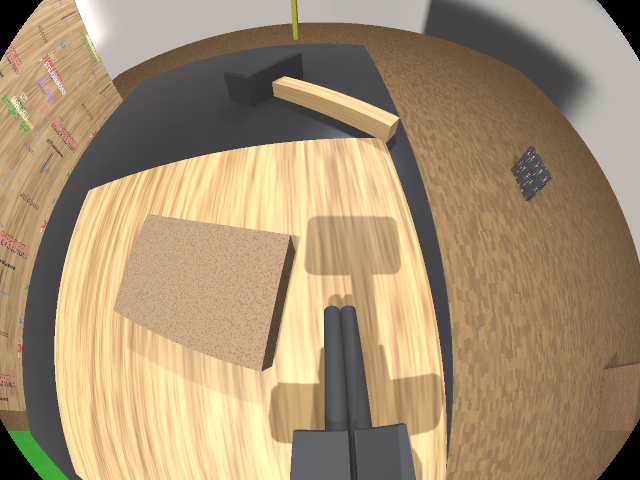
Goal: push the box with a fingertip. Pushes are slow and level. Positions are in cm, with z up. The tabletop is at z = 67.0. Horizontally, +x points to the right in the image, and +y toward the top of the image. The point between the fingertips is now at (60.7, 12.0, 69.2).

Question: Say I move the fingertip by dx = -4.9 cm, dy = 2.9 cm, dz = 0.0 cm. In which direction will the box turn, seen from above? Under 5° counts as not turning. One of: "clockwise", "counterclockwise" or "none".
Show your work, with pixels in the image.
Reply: The push goes from (339, 312) to (258, 264).
In the image, it goes mostly left.
The center of mass is at (195, 284). Projected to the push's height, it's at (189, 281).
The push's line passes above the center of mass.
Pushing left, above the center of mass, turns it counterclockwise.
Answer: counterclockwise
